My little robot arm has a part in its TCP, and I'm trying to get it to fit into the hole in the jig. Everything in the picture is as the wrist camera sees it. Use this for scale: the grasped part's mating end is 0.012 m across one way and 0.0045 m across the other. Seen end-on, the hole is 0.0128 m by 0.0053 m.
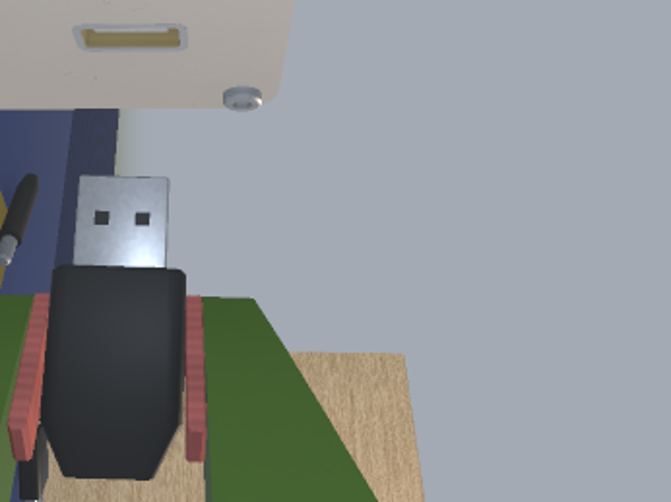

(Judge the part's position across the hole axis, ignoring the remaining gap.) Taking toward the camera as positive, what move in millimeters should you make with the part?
11 mm
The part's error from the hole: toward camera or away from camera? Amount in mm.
Away from camera, 11 mm.
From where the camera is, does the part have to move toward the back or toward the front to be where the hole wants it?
front
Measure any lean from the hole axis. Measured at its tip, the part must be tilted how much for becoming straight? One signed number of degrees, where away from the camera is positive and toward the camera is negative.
+4.2°
